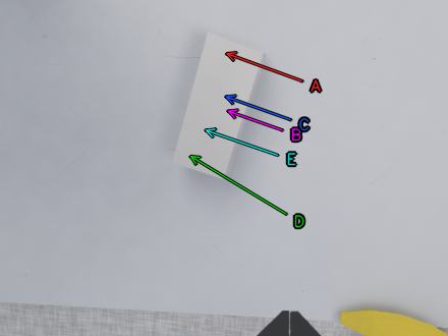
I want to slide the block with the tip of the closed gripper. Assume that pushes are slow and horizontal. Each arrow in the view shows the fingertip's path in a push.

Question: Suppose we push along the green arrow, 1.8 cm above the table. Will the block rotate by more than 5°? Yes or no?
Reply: Yes
